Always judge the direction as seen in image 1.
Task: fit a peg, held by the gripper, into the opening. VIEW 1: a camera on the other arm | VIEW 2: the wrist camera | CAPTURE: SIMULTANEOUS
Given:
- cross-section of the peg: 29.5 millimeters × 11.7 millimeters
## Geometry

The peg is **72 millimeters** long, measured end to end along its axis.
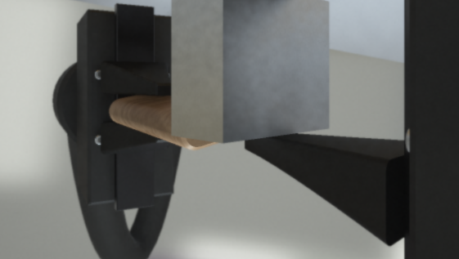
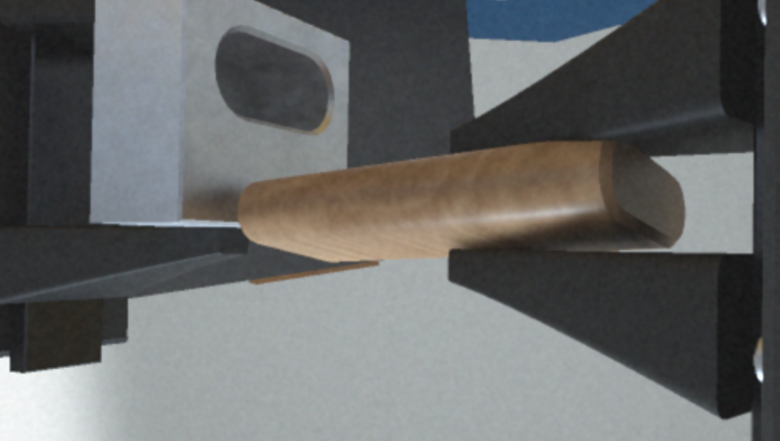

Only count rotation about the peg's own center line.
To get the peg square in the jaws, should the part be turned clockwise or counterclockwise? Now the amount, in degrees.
clockwise, 11 degrees
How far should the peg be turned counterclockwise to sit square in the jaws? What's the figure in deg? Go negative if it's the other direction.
-11
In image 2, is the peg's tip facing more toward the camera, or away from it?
away
